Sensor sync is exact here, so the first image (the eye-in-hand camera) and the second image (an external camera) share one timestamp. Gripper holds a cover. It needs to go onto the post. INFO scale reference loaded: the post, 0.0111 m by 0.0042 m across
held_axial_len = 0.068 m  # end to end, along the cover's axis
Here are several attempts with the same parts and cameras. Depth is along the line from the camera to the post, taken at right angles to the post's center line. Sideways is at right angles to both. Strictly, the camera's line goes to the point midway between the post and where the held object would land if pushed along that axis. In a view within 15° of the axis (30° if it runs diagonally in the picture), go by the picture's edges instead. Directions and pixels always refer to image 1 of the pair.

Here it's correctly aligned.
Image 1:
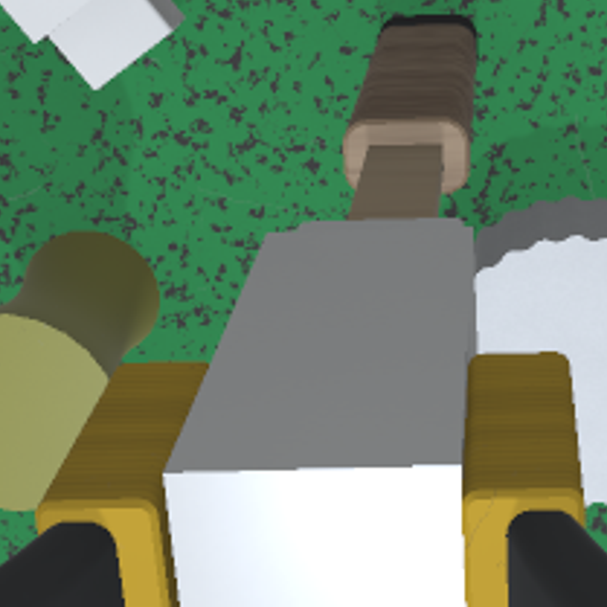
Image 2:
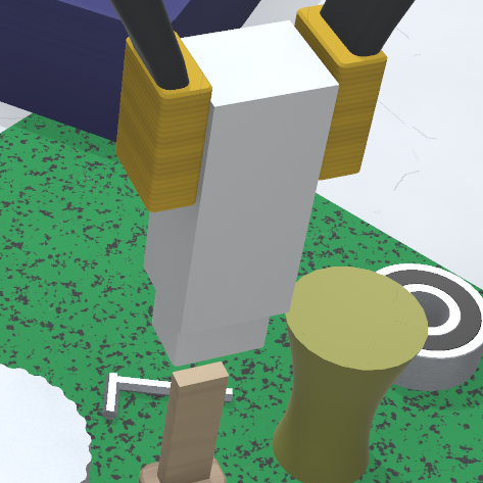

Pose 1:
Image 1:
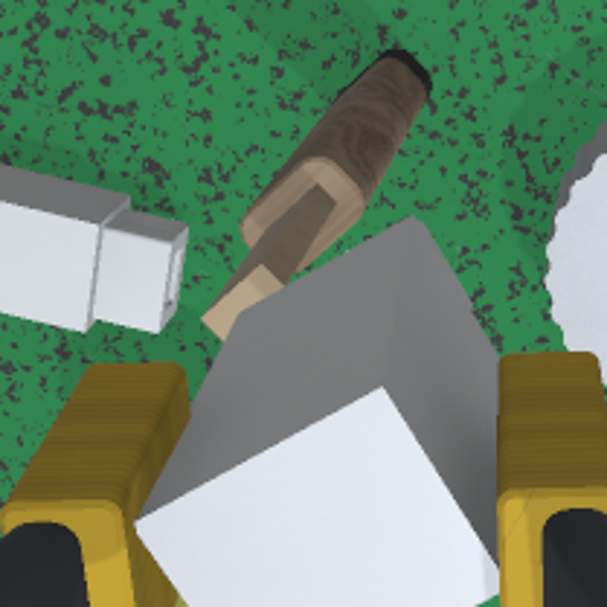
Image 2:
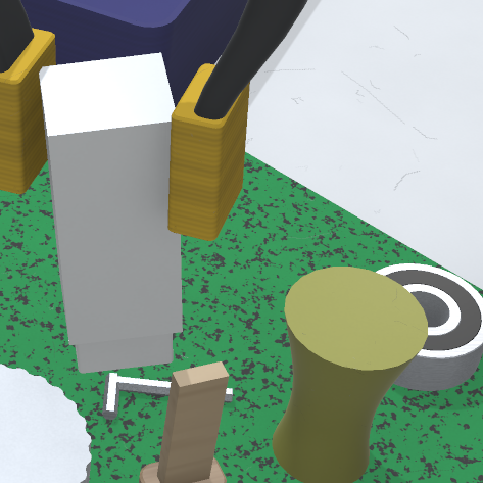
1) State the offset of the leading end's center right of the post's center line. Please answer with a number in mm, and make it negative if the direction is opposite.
+14.2
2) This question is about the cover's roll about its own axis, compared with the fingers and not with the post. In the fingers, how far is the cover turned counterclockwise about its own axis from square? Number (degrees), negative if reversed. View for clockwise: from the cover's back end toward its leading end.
+28
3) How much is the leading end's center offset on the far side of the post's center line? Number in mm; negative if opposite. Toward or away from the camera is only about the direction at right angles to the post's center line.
-9.6

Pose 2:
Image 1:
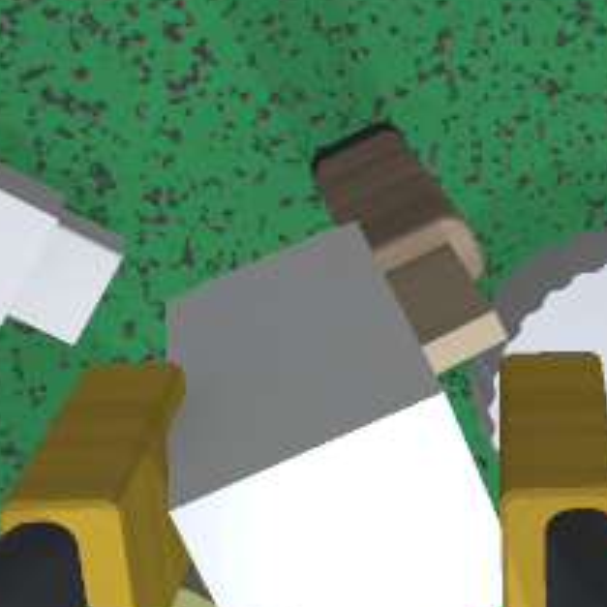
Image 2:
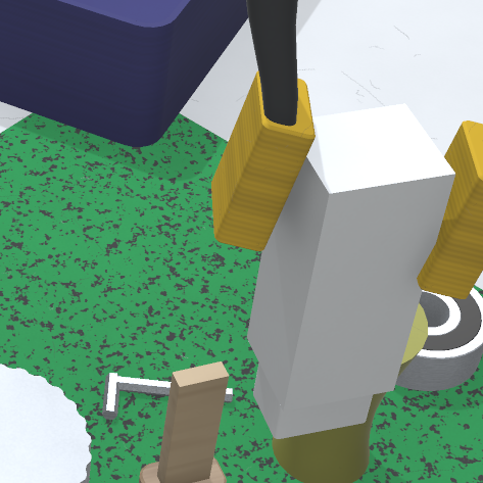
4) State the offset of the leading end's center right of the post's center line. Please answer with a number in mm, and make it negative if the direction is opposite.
-18.0
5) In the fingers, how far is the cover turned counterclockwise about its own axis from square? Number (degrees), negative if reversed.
+19
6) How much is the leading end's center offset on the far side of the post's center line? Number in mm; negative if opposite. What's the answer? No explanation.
-14.2

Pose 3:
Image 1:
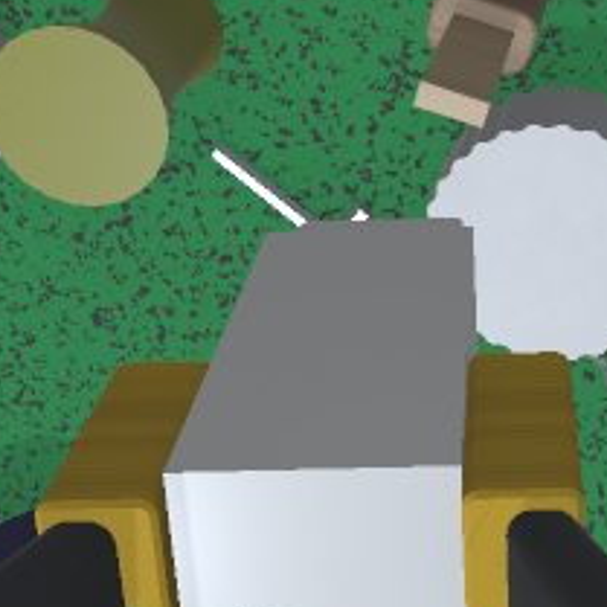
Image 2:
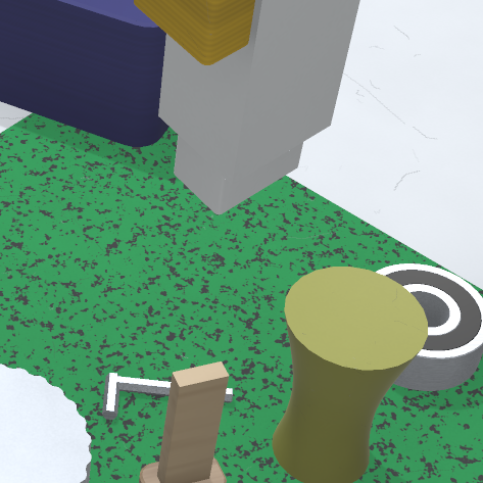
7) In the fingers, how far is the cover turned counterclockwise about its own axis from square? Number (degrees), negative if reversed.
0
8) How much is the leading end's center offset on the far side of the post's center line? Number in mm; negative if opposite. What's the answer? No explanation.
-0.2
